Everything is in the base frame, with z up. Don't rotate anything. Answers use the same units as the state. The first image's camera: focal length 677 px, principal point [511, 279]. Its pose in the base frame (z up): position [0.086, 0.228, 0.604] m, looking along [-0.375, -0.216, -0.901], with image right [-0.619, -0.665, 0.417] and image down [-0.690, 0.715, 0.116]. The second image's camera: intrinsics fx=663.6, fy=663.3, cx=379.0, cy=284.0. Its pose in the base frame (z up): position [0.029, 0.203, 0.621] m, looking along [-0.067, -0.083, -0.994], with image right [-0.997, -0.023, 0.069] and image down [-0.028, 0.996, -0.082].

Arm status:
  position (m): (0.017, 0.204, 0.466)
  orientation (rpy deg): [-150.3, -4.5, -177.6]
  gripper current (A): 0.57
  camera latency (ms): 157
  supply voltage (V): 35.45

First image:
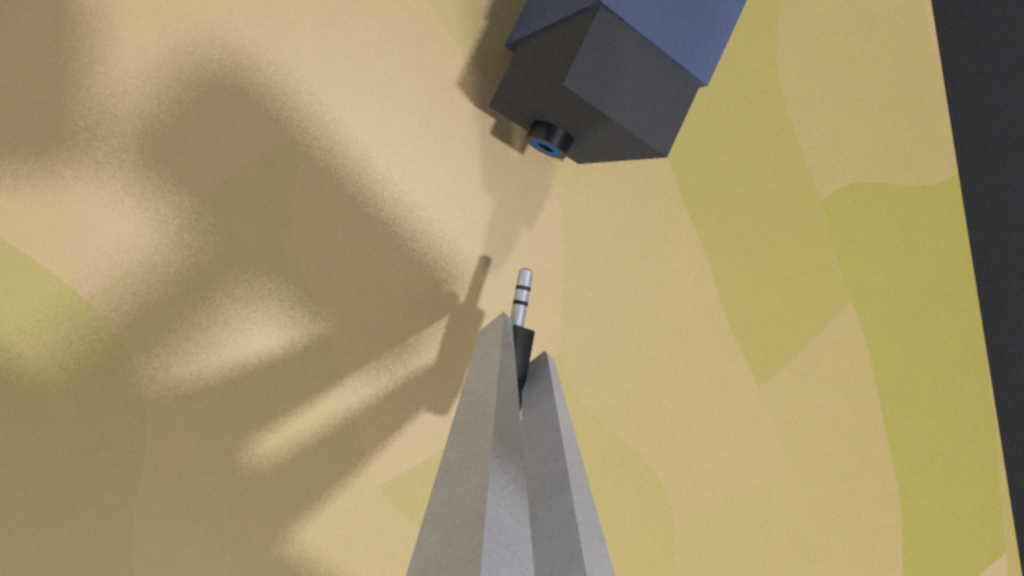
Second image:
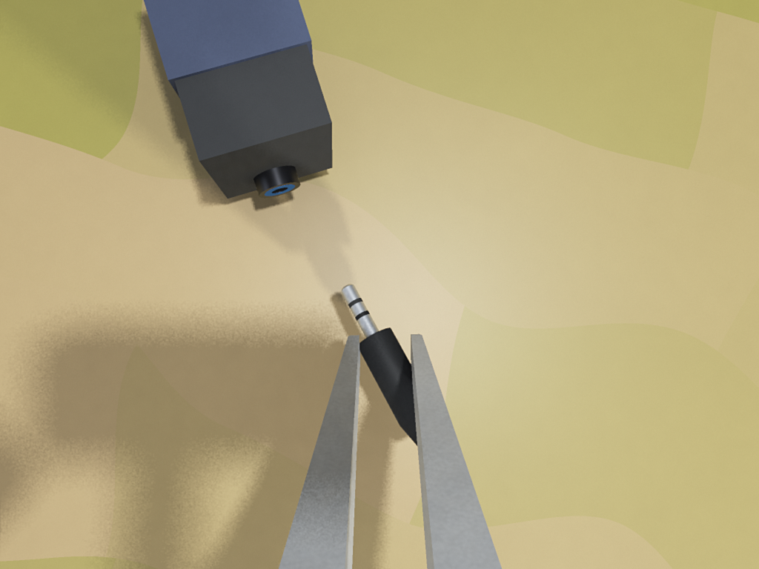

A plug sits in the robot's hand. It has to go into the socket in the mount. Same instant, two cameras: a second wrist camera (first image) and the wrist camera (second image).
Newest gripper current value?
0.57 A
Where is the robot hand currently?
(0.017, 0.204, 0.466)
